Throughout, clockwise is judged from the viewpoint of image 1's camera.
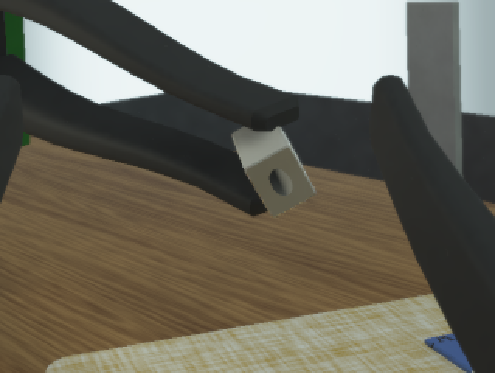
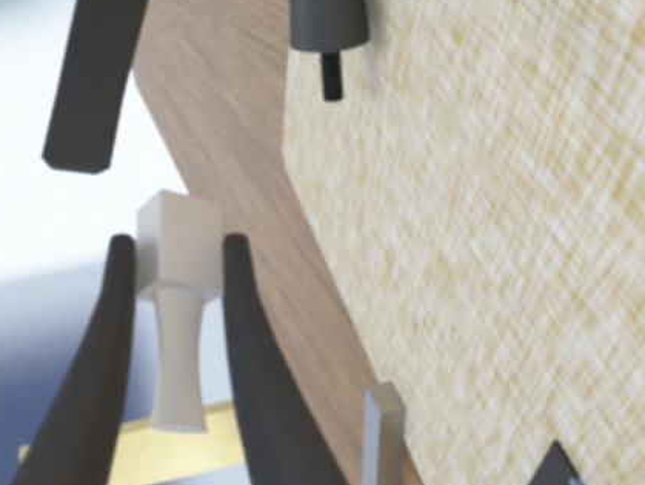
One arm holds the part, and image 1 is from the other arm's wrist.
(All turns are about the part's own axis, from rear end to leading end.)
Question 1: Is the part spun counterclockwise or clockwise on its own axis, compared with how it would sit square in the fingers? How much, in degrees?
Counterclockwise, 29°
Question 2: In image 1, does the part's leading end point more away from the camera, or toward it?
Toward
